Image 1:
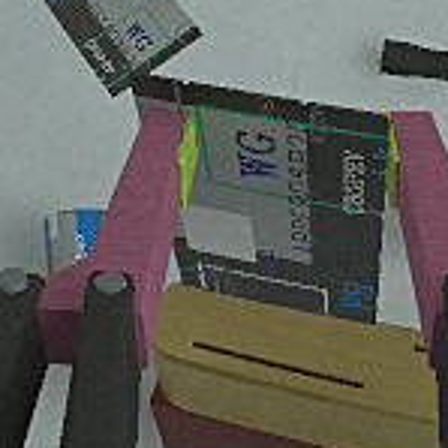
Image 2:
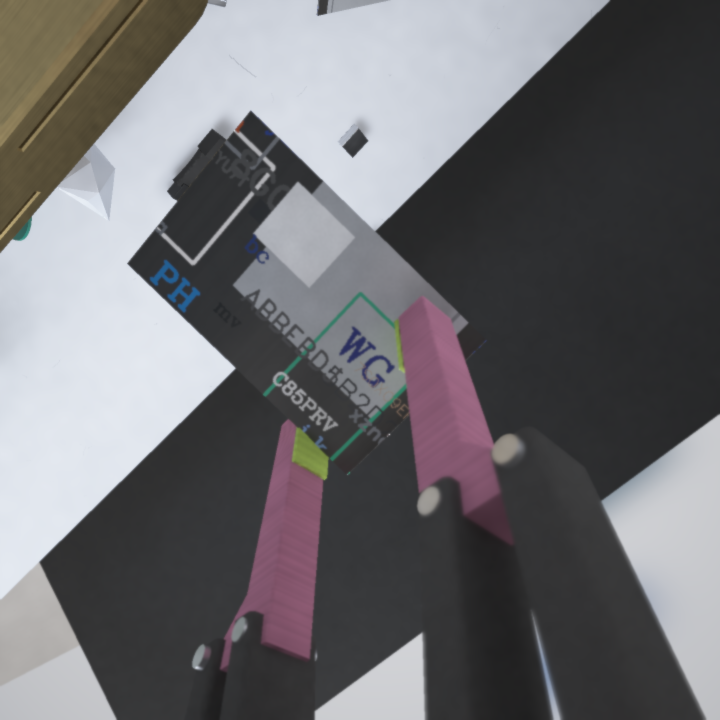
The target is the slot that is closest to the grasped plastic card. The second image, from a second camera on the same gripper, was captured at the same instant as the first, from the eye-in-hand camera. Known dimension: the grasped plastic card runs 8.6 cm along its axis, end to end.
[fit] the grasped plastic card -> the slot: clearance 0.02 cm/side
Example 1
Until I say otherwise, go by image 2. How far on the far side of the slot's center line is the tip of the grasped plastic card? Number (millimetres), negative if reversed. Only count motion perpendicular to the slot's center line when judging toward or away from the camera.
-0.1
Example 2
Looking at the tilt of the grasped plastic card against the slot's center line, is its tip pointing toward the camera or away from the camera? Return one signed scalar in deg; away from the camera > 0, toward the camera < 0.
1
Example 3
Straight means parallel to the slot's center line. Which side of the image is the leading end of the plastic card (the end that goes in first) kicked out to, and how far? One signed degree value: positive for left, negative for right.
3°
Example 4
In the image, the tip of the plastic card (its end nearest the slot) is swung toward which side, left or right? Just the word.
left
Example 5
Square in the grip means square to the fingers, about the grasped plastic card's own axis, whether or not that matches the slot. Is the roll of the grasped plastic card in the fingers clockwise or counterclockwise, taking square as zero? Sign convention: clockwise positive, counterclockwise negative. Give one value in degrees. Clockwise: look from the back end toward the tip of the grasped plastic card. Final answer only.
15
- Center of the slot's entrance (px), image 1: [276, 364]
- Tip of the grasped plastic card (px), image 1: [277, 305]
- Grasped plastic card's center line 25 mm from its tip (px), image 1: [272, 257]
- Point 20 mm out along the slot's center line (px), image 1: [276, 337]
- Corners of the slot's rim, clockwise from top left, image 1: [196, 341], [360, 382], [359, 386], [195, 345]
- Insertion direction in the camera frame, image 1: [-0.02, 0.73, 0.68]
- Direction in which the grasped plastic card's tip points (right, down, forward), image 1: [0.04, 0.74, 0.67]
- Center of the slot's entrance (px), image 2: [82, 75]
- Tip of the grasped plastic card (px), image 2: [186, 189]
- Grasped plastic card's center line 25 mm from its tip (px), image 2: [253, 254]
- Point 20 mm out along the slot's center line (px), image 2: [133, 131]
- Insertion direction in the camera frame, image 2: [-0.67, -0.74, -0.03]
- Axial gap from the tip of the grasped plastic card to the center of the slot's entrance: 41.0 mm
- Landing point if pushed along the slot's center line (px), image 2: [81, 75]
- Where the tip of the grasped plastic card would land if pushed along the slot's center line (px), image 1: [276, 365]
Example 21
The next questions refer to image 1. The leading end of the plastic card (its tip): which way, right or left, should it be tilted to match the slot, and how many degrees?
Left, 3°
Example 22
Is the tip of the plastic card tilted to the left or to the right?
The tip is tilted to the right.
